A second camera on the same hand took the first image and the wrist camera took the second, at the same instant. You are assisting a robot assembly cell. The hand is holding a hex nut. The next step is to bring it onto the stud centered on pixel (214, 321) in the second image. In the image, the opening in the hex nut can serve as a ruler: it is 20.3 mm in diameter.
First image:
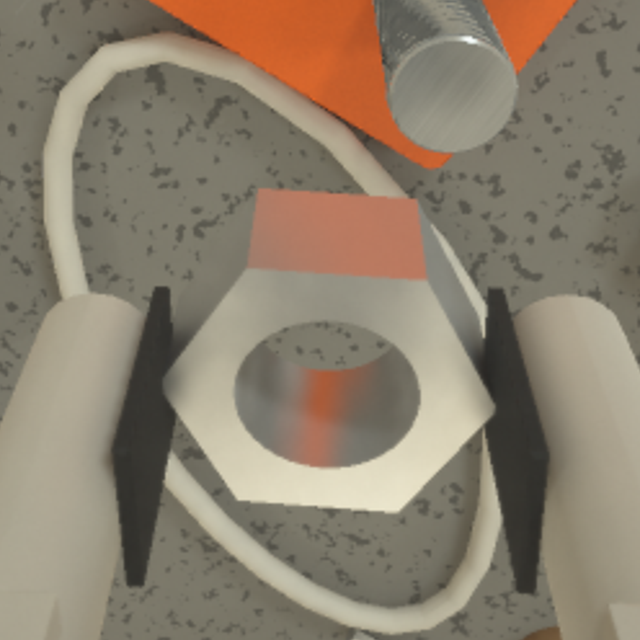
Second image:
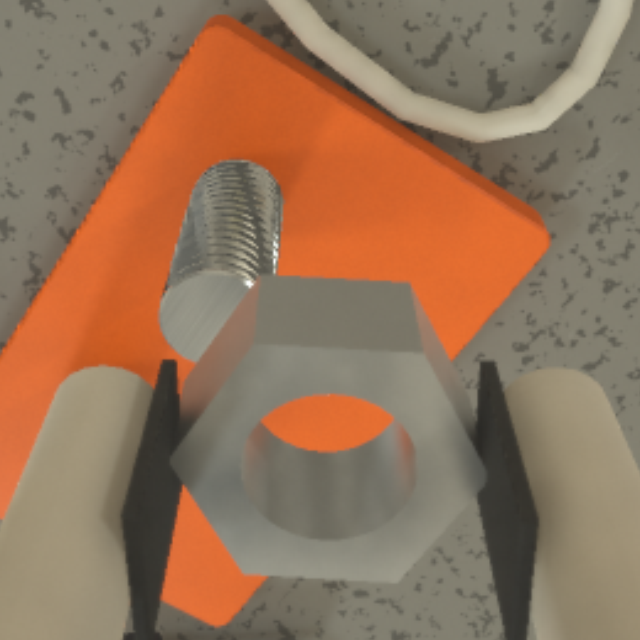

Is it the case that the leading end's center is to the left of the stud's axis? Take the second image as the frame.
No
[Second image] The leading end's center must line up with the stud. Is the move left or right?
Left
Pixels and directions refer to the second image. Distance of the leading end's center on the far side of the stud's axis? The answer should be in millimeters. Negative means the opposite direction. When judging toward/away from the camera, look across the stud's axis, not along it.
-14.2
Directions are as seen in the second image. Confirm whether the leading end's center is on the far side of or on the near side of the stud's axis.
Near side
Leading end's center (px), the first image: (328, 304)
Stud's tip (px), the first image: (453, 97)
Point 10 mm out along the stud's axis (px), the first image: (461, 125)
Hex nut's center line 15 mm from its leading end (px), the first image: (326, 385)
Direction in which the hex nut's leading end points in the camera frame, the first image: [0.06, -0.43, 0.90]
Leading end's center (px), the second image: (326, 386)
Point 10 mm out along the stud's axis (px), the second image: (208, 353)
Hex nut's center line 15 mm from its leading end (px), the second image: (328, 458)
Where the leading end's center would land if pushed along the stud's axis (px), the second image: (325, 257)
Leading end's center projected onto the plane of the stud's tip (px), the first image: (327, 170)
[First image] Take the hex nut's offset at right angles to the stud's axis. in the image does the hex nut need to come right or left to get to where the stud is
right
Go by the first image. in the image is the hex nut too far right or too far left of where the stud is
too far left
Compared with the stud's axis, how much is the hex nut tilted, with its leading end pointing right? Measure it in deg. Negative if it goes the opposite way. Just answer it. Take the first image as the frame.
+1
